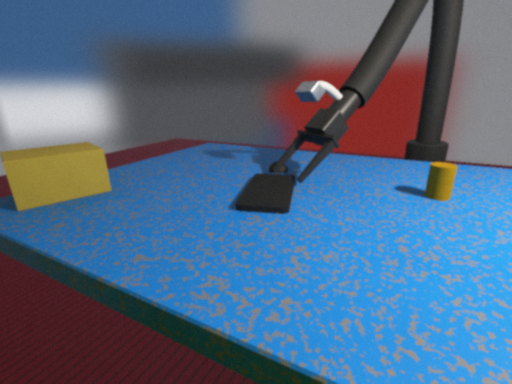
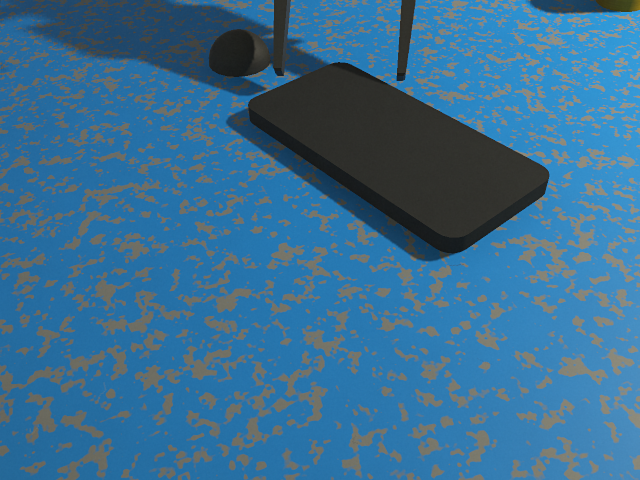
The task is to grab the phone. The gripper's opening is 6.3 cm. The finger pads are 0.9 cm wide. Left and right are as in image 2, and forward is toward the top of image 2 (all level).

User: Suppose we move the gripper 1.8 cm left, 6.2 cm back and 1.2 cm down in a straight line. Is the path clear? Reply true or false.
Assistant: false
